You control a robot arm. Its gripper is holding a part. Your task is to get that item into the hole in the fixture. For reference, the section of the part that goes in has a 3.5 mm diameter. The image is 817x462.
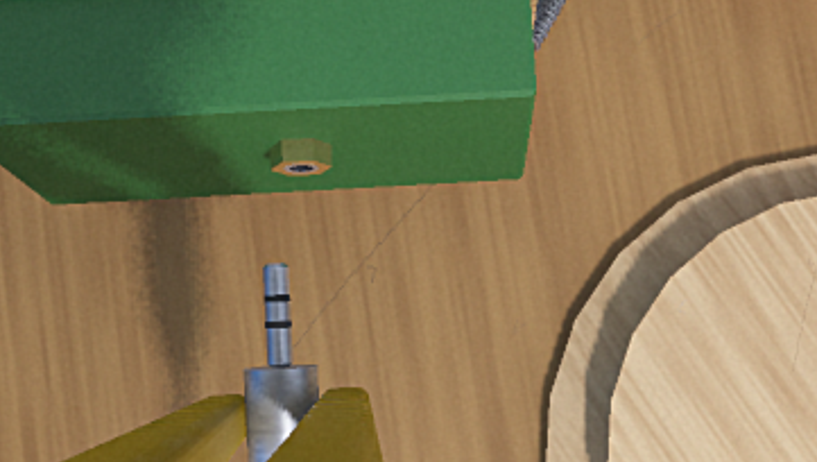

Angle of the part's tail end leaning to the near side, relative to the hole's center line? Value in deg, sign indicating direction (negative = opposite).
-11
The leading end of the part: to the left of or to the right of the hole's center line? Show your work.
Tip at (275, 263), hole at (301, 168)
Gap along the axis ≈ 21.1 mm
Pushed straight in, it lands at (269, 112)
Its miss has a component of 29.2 px left
Scale that way ≈ 6.82 px/mm
Offset = 29.2 / 6.82 = 4.3 mm
Final answer: Left
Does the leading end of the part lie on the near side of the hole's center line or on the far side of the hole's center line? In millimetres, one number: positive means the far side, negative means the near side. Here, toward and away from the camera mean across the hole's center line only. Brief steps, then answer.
Tip at (275, 263), hole at (301, 168)
Gap along the axis ≈ 21.1 mm
Pushed straight in, it lands at (269, 112)
Its miss has a component of 56.1 px to the near side
Scale that way ≈ 1.92 px/mm
Offset = 56.1 / 1.92 = 29.2 mm
Final answer: -29.2
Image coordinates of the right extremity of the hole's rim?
(313, 168)
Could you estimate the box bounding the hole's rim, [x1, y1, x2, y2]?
[289, 165, 313, 171]
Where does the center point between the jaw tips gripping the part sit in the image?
(288, 410)
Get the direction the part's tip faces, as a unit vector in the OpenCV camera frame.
[-0.05, -1.00, -0.03]
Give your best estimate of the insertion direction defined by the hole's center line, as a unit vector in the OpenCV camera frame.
[-0.06, -0.99, 0.16]
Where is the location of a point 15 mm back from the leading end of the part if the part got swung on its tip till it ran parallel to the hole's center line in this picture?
(279, 374)
